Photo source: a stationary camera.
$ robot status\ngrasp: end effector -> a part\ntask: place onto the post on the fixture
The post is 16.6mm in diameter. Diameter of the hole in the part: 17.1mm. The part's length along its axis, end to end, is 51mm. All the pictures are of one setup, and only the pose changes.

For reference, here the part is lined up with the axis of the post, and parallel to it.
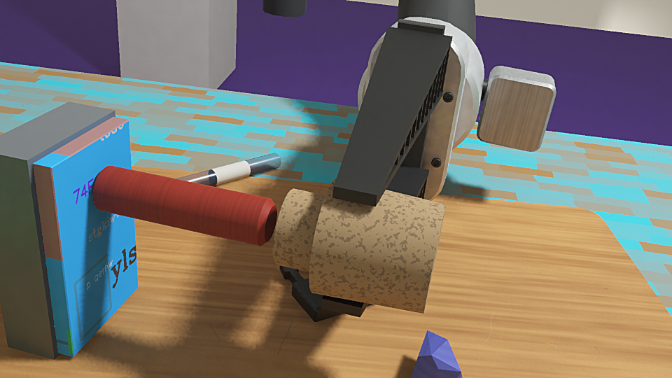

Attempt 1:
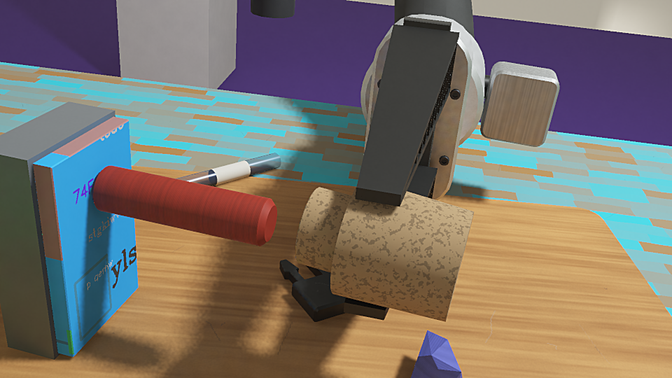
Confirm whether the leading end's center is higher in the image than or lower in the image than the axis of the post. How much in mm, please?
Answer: Higher, 2.1 mm
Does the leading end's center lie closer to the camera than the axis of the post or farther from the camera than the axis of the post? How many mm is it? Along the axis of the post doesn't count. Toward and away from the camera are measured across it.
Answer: Closer, 1.3 mm
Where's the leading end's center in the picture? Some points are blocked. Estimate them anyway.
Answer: (309, 225)
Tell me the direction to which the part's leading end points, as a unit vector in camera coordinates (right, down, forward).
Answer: [-0.94, -0.24, 0.22]

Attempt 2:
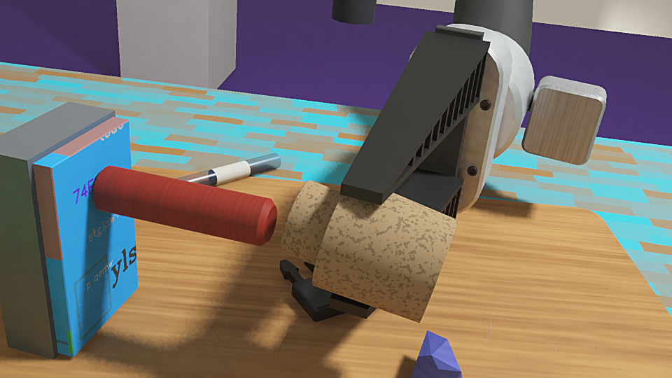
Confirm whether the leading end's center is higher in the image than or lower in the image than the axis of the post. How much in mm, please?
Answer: Higher, 4.2 mm
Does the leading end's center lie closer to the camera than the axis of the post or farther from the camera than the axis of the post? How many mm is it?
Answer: Farther, 1.8 mm
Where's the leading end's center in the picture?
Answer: (296, 216)
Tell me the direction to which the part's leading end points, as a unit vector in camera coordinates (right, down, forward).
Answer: [-0.92, -0.35, 0.16]

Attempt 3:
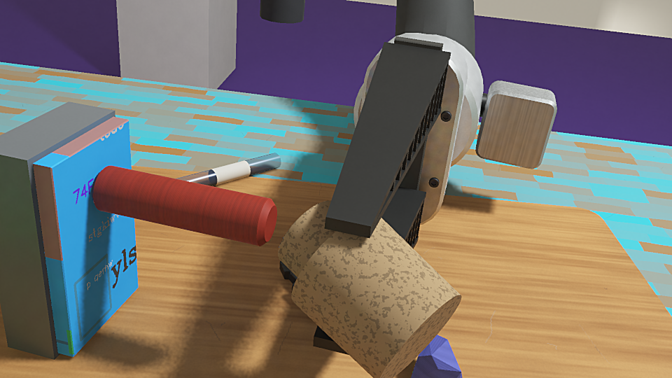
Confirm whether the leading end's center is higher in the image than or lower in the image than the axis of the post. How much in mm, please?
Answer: Higher, 0.1 mm
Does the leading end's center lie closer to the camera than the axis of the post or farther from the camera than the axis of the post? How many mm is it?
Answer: Closer, 3.0 mm
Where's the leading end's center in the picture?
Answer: (307, 230)
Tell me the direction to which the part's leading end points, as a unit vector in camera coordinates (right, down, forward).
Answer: [-0.68, -0.61, 0.39]

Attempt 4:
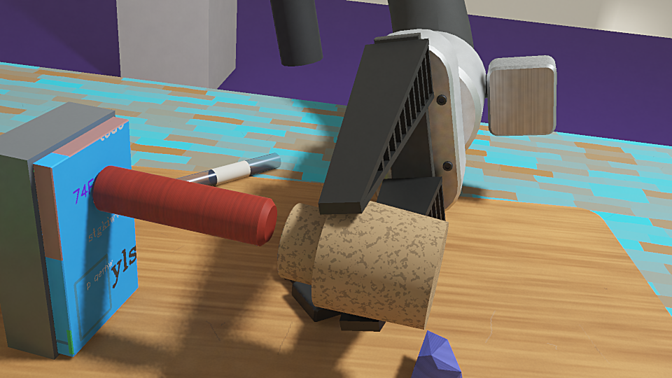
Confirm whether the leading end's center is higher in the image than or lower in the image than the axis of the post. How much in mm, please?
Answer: Lower, 4.1 mm
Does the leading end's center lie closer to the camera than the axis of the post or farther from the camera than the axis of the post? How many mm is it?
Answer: Farther, 5.0 mm
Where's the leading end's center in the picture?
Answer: (290, 240)
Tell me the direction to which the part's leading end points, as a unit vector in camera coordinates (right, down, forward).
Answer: [-0.95, -0.21, 0.22]

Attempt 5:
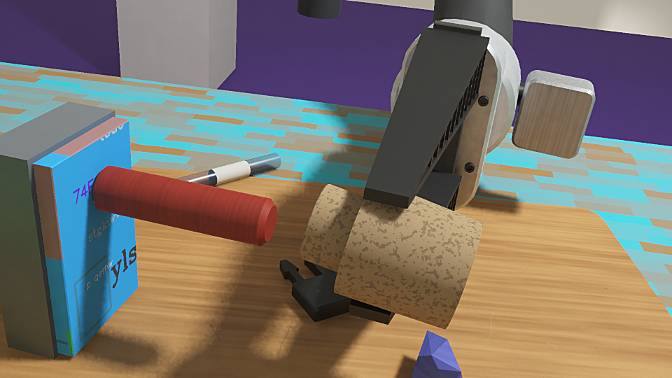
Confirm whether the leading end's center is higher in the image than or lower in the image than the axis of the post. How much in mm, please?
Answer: Higher, 3.8 mm
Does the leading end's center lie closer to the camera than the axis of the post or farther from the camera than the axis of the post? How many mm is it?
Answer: Closer, 3.4 mm
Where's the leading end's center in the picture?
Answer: (315, 221)
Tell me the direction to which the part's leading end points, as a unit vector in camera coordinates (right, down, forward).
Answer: [-0.93, -0.33, 0.15]

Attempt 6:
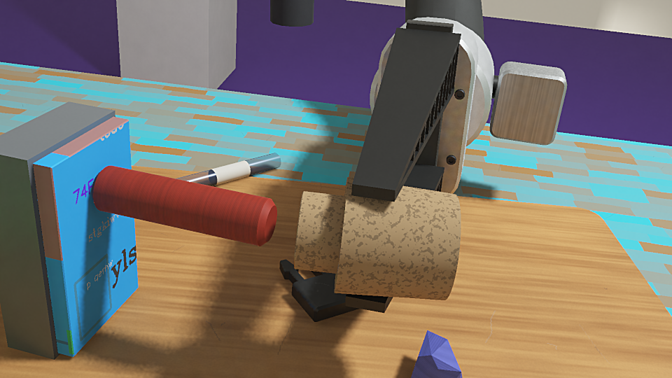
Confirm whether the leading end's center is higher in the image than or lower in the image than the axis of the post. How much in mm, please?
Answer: Lower, 0.1 mm
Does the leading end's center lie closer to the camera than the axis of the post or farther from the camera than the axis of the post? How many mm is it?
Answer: Farther, 0.1 mm
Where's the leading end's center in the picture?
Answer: (298, 229)
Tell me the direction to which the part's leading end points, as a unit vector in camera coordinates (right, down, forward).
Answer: [-0.99, -0.11, -0.01]

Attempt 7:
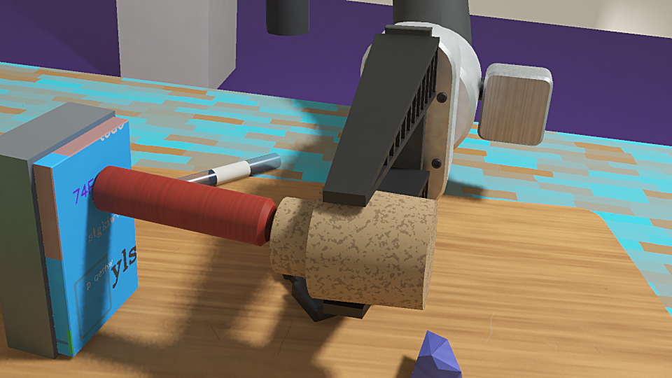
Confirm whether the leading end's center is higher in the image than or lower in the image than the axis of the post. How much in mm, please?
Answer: Lower, 3.0 mm
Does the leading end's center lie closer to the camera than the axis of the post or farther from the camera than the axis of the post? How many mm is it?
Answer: Farther, 3.6 mm
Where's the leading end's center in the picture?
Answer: (282, 234)
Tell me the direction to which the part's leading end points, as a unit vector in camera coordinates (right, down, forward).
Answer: [-0.97, -0.11, 0.22]
